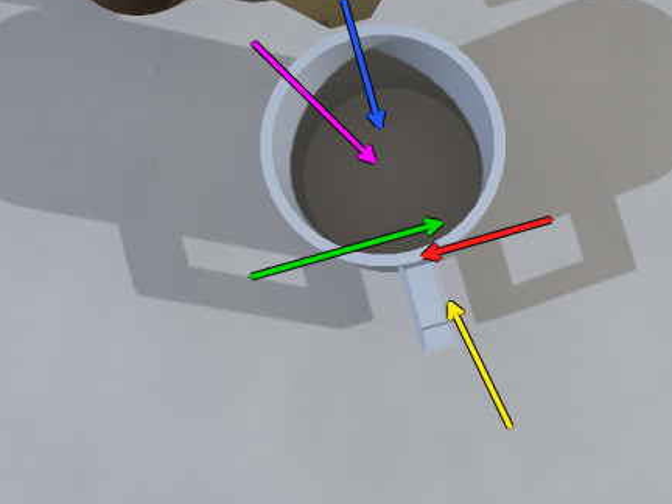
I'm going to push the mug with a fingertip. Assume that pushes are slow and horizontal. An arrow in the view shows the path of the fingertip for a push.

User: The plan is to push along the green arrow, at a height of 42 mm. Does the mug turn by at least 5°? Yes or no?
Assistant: Yes
